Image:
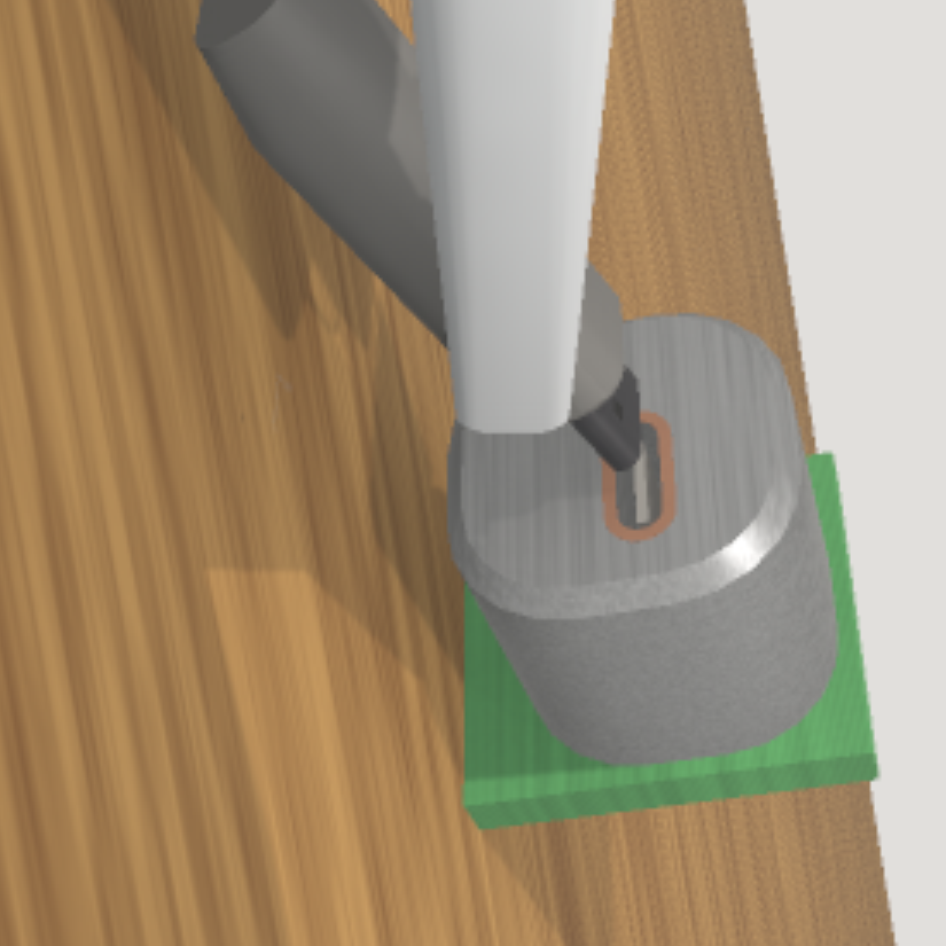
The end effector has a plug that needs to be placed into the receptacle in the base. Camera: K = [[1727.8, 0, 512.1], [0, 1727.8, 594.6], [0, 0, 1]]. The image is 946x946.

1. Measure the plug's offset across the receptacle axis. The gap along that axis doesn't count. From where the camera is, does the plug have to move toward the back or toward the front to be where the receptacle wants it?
front

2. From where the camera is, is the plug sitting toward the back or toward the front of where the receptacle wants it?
back

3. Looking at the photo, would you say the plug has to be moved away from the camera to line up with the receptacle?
No

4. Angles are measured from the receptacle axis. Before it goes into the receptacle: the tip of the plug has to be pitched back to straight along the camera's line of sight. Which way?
Away from the lens

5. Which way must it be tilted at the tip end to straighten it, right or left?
left

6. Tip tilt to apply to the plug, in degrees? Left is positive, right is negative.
+16.1°

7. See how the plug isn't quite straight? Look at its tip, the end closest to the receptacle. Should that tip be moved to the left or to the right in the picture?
Left
